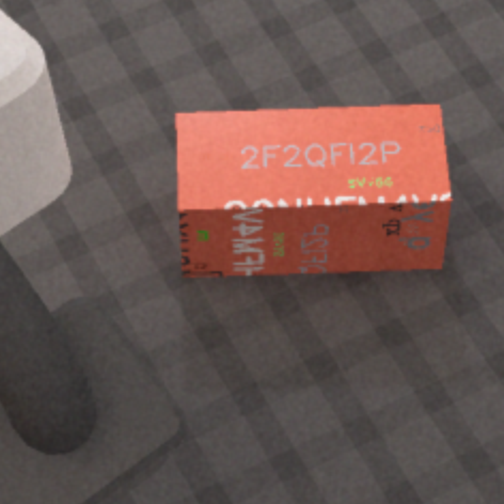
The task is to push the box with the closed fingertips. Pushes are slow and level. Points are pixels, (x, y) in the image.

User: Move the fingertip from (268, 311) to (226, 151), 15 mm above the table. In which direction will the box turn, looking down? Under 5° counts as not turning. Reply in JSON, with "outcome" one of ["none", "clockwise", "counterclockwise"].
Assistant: {"outcome": "clockwise"}
